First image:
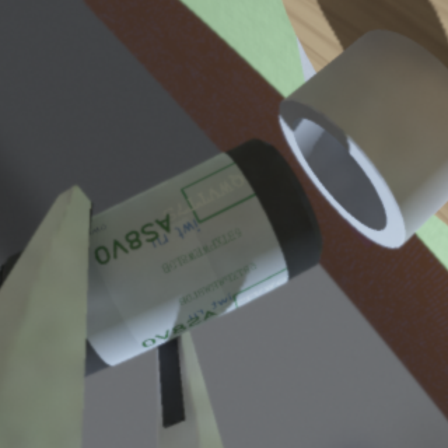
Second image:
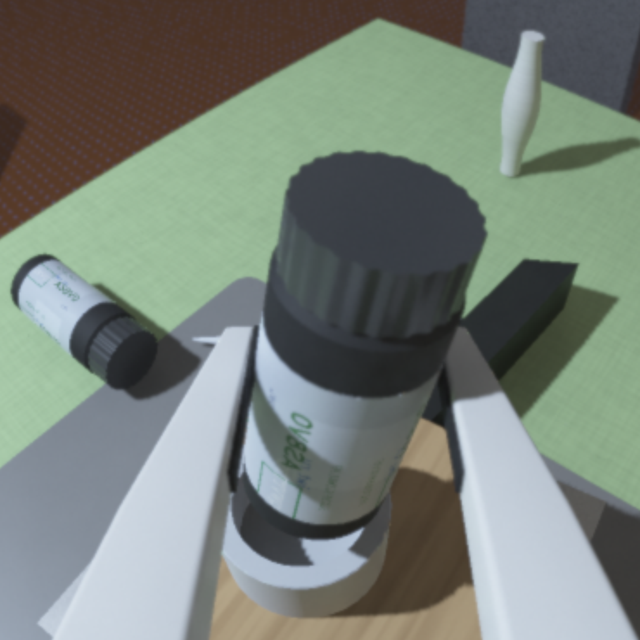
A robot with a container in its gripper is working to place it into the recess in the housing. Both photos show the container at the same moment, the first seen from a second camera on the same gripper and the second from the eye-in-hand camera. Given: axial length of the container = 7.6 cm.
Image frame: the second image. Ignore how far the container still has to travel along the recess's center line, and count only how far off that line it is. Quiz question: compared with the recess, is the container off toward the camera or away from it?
Toward it

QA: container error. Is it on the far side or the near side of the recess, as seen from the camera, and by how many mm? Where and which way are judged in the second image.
Near side, 0.7 mm

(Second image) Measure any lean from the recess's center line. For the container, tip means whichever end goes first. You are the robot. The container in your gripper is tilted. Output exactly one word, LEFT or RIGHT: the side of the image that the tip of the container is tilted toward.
LEFT

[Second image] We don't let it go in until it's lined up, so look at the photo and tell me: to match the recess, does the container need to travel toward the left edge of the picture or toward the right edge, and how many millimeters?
Toward the left edge, 3.8 mm

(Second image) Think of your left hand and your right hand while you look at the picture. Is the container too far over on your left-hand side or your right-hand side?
It's too far over on the right-hand side.

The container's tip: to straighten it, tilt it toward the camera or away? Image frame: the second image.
Away, by 4°.

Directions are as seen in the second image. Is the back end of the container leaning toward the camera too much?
No
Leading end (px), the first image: (291, 198)
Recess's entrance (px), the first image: (338, 175)
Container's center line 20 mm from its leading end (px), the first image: (212, 238)
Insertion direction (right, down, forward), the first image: [0.79, -0.61, 0.02]
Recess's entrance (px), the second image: (299, 503)
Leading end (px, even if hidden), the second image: (313, 481)
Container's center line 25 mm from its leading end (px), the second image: (331, 416)
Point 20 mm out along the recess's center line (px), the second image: (294, 465)
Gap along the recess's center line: 12.7 mm
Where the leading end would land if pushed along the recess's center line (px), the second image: (315, 504)
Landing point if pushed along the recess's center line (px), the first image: (332, 163)

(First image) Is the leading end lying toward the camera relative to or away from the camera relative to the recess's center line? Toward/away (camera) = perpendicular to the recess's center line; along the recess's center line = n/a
Toward

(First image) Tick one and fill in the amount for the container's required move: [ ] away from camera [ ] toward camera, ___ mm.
Away from camera, 2.4 mm
